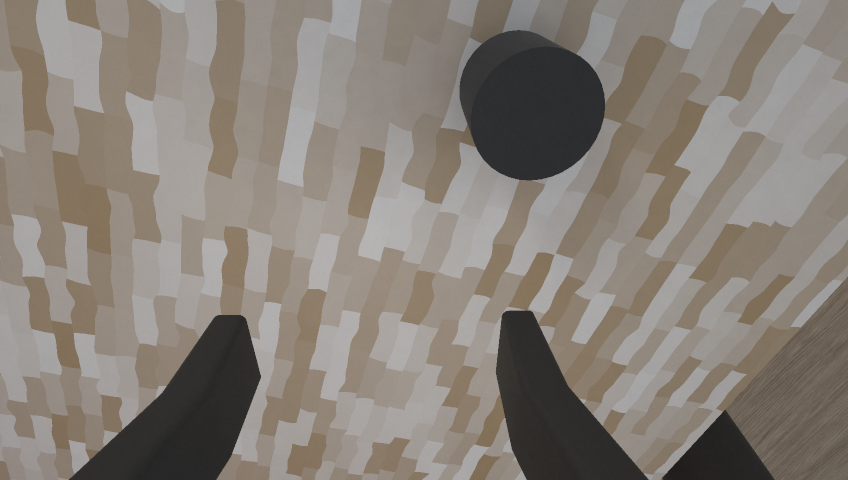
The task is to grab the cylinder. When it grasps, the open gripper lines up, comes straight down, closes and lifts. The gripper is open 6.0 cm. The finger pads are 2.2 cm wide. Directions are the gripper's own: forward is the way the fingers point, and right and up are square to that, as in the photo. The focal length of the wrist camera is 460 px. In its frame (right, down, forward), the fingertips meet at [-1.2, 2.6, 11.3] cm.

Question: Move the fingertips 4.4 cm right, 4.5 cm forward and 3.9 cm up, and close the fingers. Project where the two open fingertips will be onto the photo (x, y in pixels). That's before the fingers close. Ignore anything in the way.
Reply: [428, 134] and [635, 132]

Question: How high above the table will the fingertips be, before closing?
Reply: 3.0 cm

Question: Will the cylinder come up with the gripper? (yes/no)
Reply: yes

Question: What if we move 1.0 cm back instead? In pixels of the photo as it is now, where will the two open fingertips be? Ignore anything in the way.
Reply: [241, 380] and [505, 375]

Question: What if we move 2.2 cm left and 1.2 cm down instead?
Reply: [179, 386] and [412, 382]

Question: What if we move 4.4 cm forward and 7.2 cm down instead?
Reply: [319, 403] and [467, 400]

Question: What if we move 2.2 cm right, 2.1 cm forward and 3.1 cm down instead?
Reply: [362, 372] and [549, 369]
